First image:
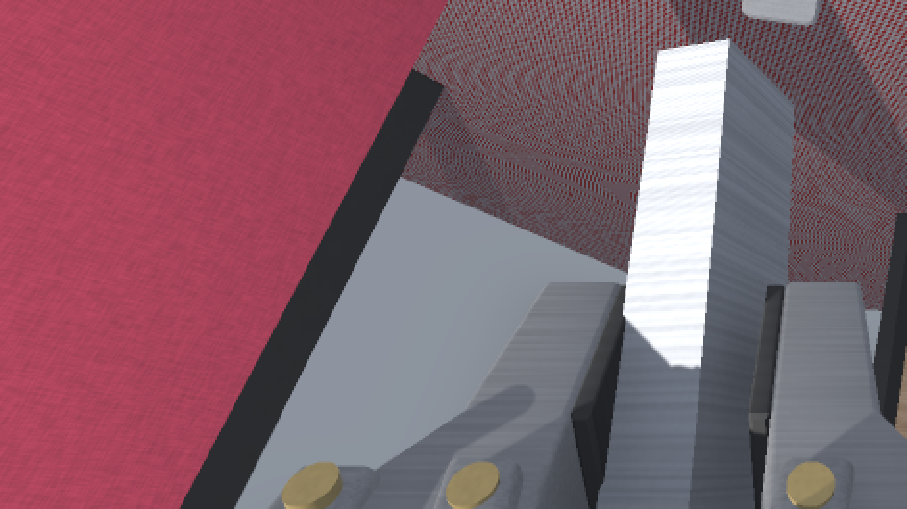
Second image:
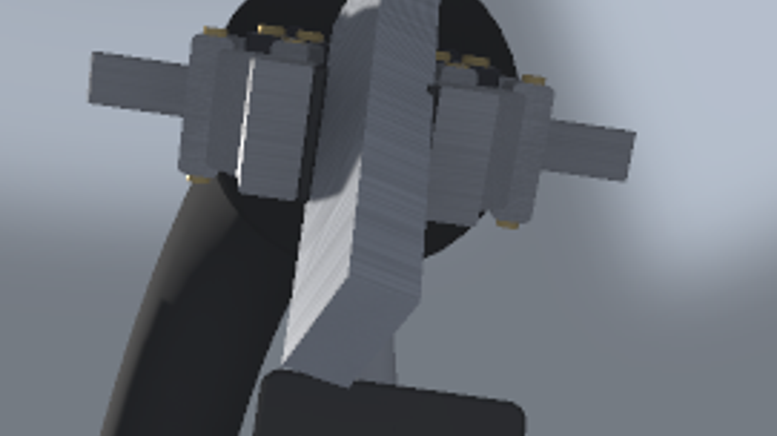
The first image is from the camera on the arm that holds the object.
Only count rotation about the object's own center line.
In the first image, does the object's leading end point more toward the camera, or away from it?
Away
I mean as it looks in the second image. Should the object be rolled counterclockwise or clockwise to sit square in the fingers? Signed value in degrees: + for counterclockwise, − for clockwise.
18
